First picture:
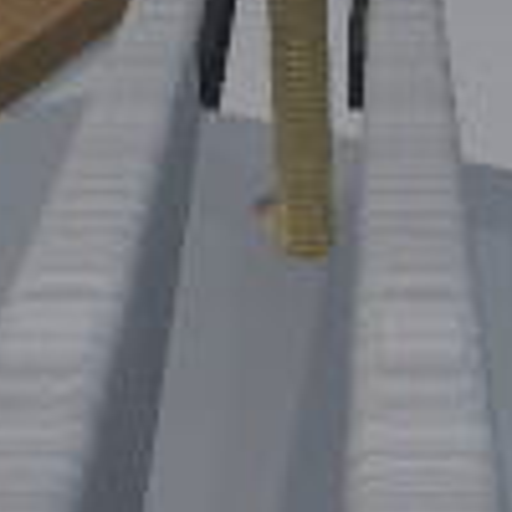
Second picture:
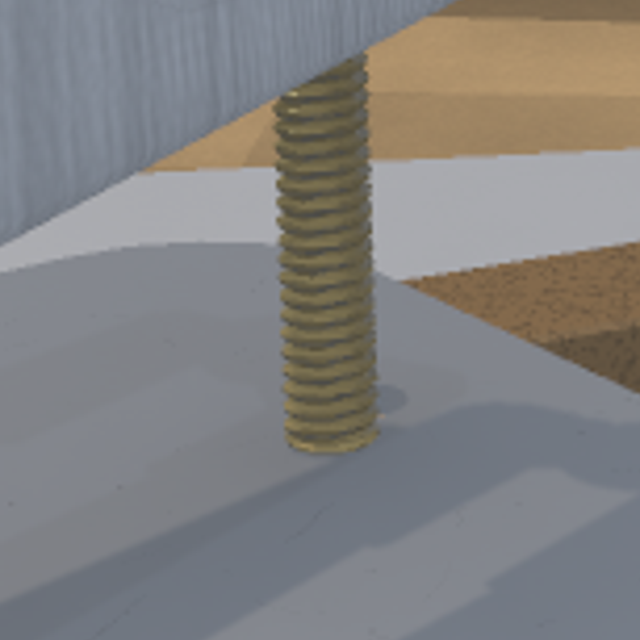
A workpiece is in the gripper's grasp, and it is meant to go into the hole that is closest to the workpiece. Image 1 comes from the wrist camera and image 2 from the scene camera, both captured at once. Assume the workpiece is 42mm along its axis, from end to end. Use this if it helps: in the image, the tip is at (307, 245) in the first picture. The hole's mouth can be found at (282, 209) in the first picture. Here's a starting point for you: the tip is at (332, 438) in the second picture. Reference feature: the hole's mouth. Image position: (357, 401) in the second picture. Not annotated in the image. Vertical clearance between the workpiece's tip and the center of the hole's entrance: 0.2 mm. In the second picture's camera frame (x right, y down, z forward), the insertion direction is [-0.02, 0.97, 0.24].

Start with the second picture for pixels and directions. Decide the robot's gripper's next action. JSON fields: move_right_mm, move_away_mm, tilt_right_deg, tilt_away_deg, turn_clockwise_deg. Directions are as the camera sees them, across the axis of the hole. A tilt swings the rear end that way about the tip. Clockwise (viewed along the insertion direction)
{"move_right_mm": 1.7, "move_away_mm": 6.6, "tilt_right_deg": 0, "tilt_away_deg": 0, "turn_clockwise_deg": 0}
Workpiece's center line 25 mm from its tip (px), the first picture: (298, 45)
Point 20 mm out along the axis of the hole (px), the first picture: (274, 54)
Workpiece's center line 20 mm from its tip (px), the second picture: (322, 134)
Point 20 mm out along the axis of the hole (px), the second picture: (348, 105)
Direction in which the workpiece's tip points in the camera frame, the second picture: [-0.02, 0.97, 0.24]
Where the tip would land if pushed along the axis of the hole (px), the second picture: (332, 440)
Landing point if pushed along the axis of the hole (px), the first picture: (307, 246)

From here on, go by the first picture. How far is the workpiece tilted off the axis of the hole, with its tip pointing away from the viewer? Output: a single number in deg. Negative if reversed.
0
